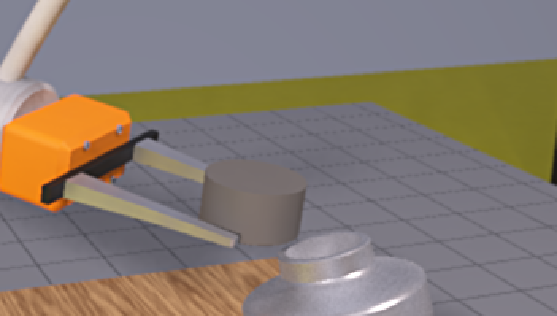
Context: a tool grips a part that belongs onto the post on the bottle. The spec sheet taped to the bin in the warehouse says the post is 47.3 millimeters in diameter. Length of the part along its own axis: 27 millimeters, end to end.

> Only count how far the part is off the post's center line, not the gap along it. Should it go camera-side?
Yes.
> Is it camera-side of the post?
No.
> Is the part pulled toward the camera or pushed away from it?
pushed
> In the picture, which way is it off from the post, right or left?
left
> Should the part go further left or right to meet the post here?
right
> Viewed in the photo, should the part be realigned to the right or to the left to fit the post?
Right
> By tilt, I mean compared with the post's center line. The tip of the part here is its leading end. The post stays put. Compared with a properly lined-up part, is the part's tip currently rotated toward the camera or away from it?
The tip is rotated 8° away from the camera.
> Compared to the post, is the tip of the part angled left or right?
Left.
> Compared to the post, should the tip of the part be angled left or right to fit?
Right.
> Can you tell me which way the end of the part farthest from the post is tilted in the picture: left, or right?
Right
